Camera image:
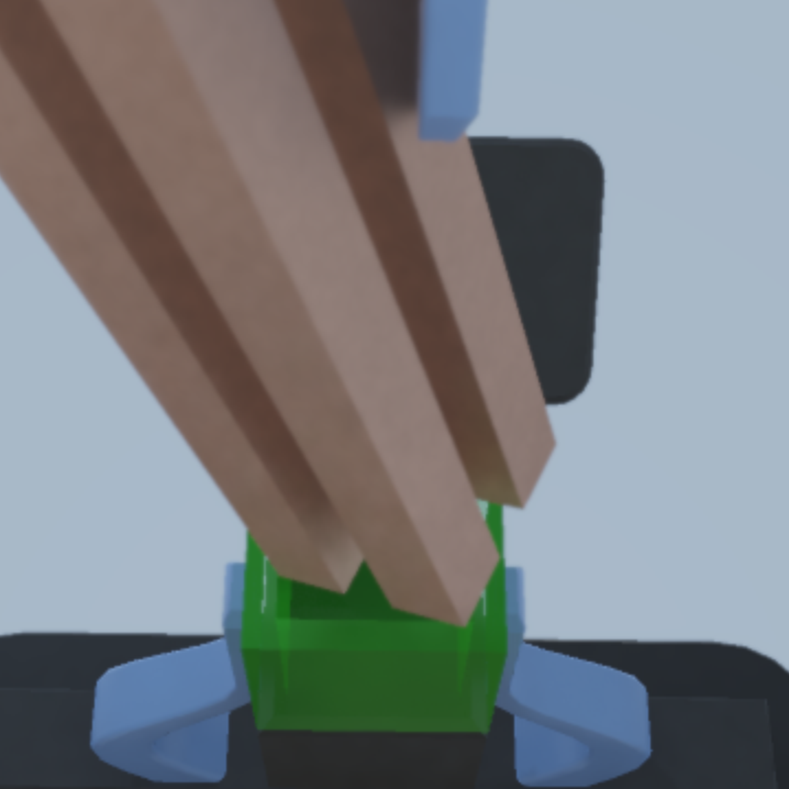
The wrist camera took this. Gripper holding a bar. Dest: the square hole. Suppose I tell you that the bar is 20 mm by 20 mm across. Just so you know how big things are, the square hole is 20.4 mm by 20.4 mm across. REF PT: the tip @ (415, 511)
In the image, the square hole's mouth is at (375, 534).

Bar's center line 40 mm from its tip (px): (236, 142)
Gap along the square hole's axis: 15 mm
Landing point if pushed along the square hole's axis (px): (409, 591)

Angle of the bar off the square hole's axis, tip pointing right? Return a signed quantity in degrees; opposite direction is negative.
19

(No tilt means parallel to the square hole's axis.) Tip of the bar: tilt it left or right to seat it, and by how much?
Left by 19°

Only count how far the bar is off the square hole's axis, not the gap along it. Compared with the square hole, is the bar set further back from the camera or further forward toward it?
Further forward

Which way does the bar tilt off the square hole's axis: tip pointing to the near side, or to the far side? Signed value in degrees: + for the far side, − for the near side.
-3

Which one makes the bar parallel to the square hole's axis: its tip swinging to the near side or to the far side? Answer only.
Far side

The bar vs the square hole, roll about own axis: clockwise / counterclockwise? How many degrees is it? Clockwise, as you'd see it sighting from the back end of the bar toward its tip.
Clockwise, 26°

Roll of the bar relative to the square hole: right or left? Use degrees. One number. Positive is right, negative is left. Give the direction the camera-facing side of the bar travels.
-26
